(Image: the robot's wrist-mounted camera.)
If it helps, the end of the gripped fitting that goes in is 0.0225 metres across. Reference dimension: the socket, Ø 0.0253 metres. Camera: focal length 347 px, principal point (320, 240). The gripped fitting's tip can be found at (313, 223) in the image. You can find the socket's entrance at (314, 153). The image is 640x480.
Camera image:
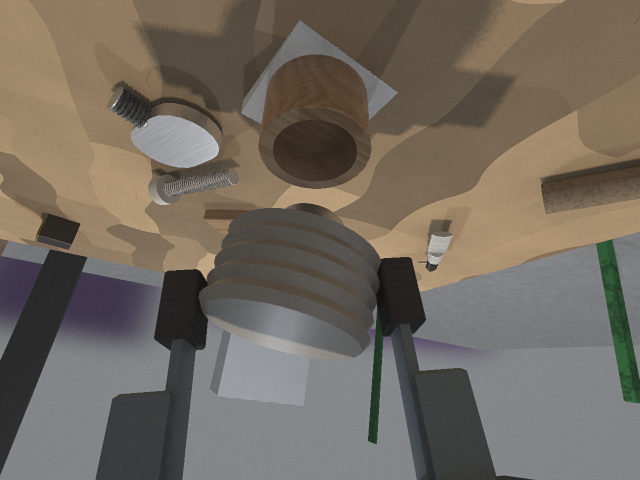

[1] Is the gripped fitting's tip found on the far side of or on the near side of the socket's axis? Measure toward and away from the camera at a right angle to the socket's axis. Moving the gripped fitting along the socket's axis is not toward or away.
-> far side
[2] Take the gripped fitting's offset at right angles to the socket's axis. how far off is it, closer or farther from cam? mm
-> farther, 21.0 mm
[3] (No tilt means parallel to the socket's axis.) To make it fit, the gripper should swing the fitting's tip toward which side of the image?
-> Left
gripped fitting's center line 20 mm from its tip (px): (297, 275)
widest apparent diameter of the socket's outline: 84 px
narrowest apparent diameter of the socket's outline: 61 px
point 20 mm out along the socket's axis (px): (313, 207)
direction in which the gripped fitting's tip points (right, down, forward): [0.23, -0.83, 0.51]
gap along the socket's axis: 1.11 cm
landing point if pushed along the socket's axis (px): (314, 197)
